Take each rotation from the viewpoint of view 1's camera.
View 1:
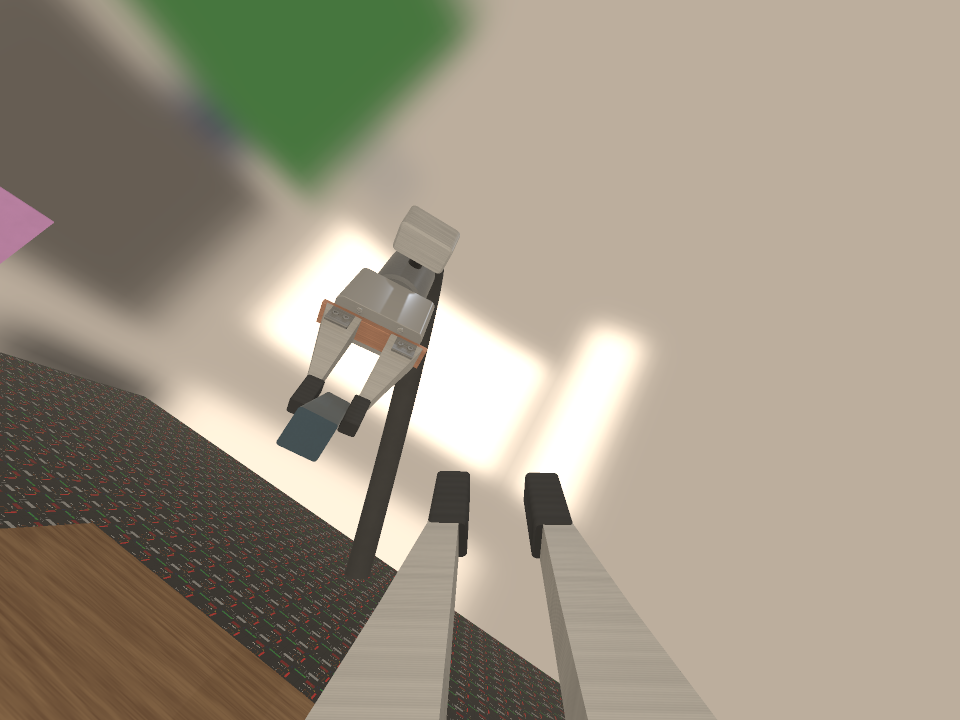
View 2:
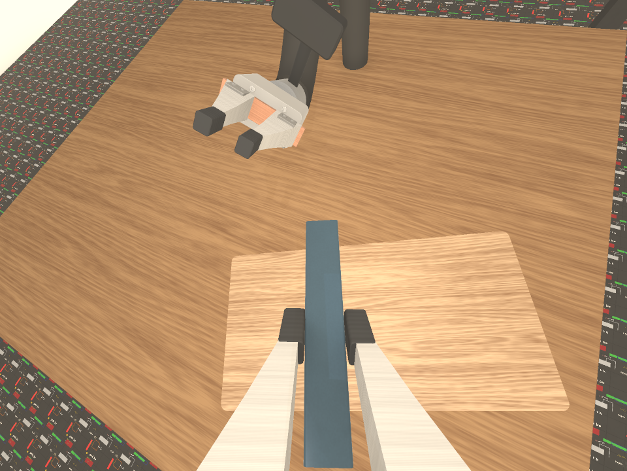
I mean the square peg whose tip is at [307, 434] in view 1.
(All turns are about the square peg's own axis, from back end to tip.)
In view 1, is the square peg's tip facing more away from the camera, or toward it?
Toward

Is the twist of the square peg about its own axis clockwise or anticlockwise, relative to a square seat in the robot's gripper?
Clockwise
